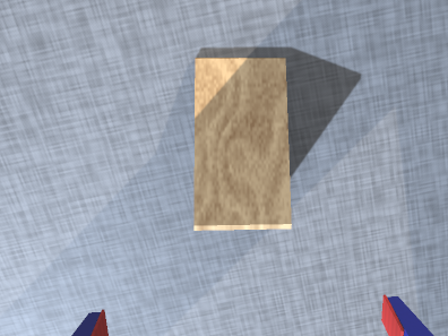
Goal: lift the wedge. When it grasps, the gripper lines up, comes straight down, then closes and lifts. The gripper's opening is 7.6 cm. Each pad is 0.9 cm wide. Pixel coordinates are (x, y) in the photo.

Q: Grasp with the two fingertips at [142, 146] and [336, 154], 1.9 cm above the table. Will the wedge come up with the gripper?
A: Yes.
